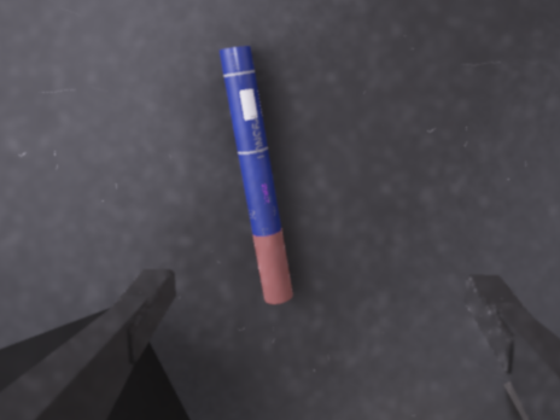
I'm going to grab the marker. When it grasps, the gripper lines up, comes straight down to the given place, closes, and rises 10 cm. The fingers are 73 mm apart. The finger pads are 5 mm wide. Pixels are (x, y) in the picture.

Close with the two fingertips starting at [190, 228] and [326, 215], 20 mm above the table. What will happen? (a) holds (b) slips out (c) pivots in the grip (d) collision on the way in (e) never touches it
e
